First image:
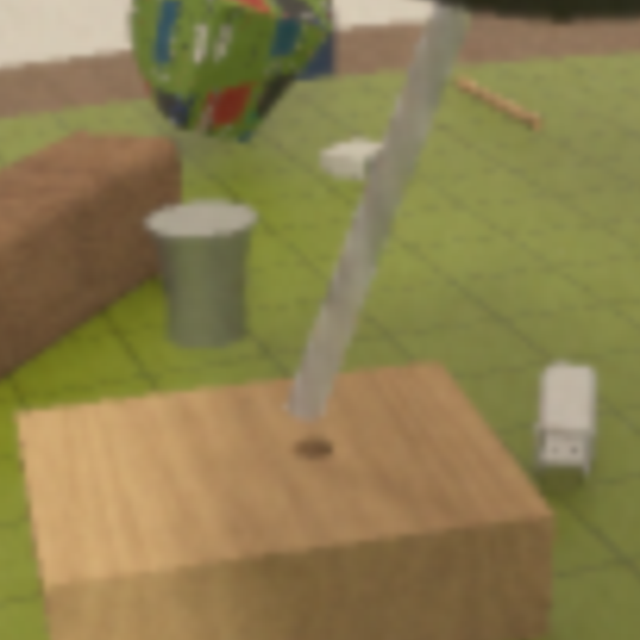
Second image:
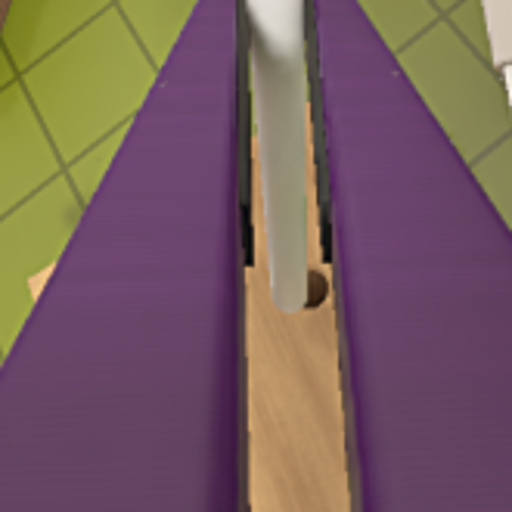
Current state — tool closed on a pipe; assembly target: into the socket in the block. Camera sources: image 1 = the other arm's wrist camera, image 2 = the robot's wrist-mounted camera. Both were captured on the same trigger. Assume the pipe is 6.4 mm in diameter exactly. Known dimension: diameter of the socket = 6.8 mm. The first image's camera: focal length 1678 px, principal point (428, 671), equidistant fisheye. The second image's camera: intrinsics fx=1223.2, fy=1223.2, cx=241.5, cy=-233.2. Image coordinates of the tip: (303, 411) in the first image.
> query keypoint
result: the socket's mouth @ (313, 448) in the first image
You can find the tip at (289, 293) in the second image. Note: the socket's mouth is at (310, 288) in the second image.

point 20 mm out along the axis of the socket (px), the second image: (270, 255)
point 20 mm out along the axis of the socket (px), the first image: (310, 345)
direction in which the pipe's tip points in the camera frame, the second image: [0.05, 0.64, 0.77]
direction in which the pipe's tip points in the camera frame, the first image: [-0.34, 0.77, 0.55]

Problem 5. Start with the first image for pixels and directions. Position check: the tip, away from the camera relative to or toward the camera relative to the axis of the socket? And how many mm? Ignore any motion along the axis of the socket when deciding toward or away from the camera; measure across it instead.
toward, 2.9 mm

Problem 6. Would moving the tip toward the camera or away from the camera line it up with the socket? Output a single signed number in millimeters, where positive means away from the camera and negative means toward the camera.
+2.9
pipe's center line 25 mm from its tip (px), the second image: (287, 244)
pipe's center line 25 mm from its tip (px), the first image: (348, 287)

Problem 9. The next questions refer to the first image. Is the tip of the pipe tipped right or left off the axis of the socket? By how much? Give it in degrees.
left, 19°

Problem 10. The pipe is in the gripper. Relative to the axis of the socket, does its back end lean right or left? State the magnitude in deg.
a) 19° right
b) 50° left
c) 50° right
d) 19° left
a
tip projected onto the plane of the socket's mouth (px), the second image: (306, 306)
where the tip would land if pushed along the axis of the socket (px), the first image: (305, 455)

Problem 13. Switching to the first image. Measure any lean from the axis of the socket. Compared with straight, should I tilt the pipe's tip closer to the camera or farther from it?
Closer to the camera.

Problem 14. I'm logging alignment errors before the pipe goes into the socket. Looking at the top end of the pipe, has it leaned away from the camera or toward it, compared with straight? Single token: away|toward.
toward
